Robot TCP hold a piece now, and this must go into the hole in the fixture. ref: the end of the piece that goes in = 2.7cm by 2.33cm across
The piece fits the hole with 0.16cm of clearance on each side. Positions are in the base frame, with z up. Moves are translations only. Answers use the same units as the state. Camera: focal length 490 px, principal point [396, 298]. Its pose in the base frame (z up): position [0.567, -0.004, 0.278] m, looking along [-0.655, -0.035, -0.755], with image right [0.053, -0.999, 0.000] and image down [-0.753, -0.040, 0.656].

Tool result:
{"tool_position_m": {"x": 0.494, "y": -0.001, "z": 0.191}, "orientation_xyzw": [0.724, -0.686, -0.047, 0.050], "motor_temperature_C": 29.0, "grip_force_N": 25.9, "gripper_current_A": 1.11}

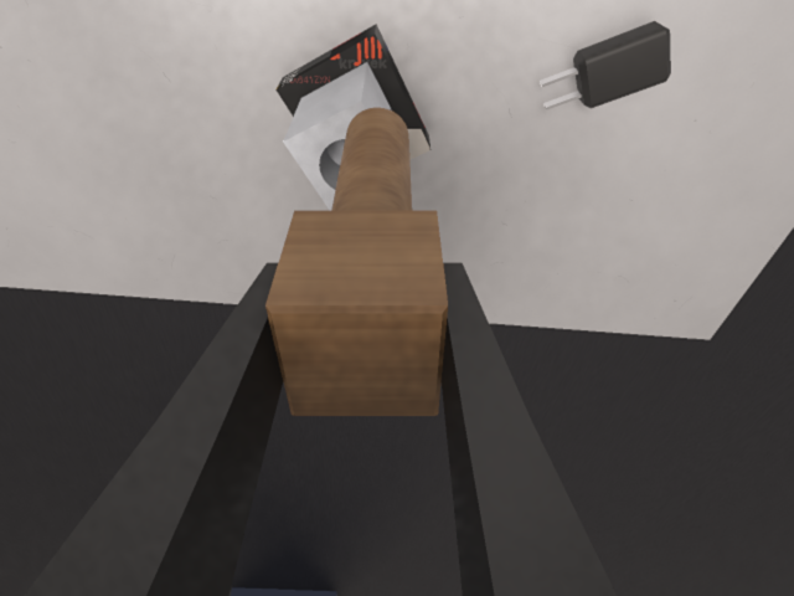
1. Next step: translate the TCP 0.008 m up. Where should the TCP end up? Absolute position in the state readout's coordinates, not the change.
{"x": 0.494, "y": -0.001, "z": 0.199}
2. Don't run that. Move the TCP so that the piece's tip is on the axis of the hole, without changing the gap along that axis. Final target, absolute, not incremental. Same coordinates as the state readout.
{"x": 0.468, "y": 0.012, "z": 0.191}
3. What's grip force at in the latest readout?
25.9 N
